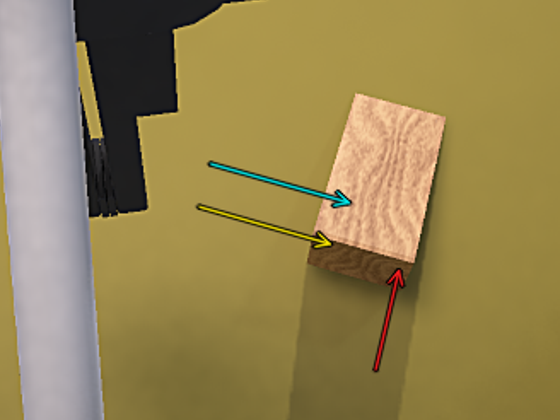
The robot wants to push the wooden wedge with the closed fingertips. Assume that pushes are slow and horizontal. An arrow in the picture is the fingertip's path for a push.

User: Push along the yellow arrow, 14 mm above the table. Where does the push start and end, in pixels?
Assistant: From (199, 206) to (329, 243)

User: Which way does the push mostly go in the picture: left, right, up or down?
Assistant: right

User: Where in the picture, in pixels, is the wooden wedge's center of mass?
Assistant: (374, 203)

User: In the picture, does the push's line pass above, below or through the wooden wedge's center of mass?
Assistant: Below it

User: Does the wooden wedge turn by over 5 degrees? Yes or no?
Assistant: Yes
